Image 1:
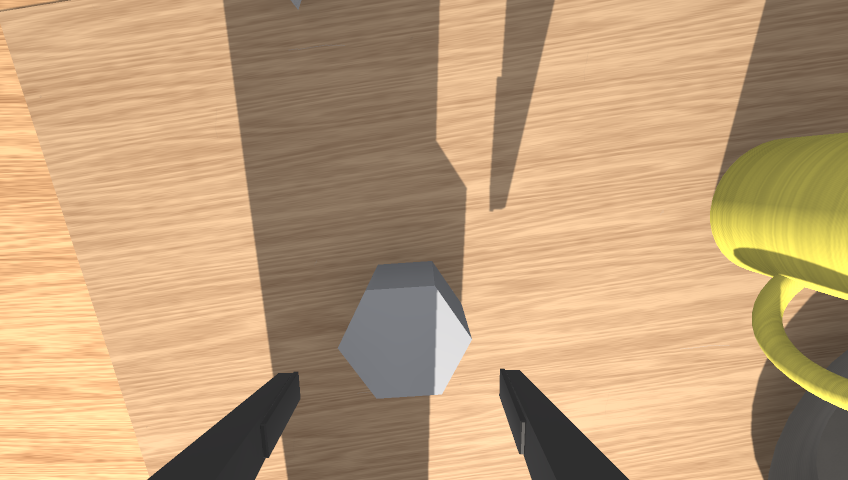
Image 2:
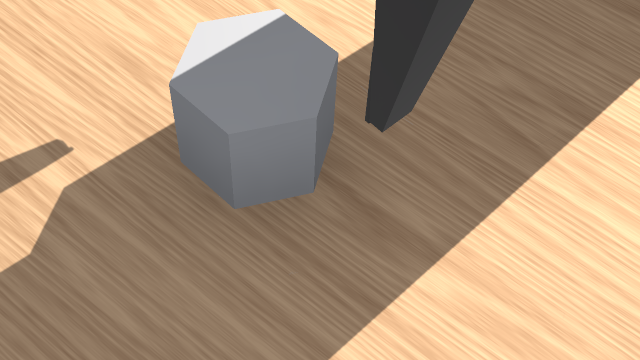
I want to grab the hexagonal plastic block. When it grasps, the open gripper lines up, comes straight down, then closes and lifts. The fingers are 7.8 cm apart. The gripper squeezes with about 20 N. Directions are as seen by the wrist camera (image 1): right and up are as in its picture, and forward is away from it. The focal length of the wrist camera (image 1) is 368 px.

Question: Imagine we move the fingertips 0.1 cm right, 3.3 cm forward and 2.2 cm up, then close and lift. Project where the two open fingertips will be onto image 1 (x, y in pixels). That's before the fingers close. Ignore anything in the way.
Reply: [325, 311] and [488, 309]

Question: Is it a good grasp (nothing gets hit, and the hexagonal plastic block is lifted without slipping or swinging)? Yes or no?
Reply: Yes
